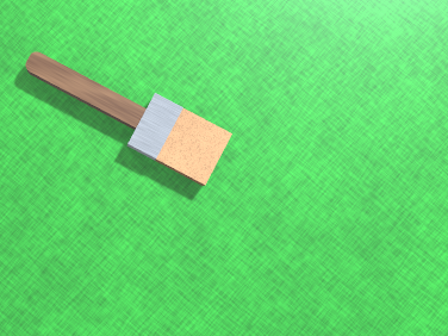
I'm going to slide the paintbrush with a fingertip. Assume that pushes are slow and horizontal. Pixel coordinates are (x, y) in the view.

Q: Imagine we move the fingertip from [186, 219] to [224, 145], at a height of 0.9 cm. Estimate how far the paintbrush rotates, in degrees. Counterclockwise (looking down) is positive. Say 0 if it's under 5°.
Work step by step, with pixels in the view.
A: In the view, it goes mostly up.
The center of mass is at [142, 120].
The push's line passes right of the center of mass.
Pushing up, right of the center of mass, turns it counterclockwise.
Answer: 26
